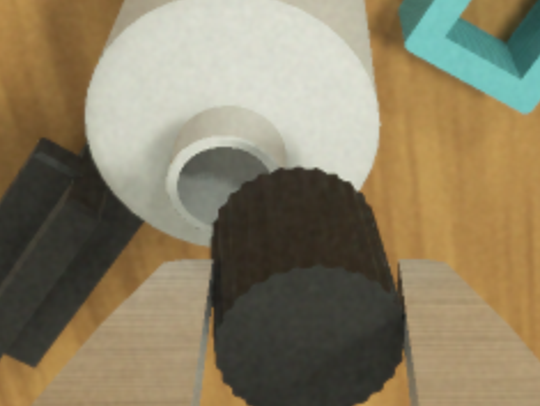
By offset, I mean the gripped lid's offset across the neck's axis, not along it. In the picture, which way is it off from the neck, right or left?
right
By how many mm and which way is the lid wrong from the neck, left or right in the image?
10 mm right
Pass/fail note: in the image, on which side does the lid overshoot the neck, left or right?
Right
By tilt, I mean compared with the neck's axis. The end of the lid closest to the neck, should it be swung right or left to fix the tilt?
It should be swung right.
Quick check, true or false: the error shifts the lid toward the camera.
True
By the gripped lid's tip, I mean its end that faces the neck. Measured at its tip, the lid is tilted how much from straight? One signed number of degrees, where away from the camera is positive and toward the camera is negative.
+2.3°
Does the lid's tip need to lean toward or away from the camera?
It needs to lean toward the camera.
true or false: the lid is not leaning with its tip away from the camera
false
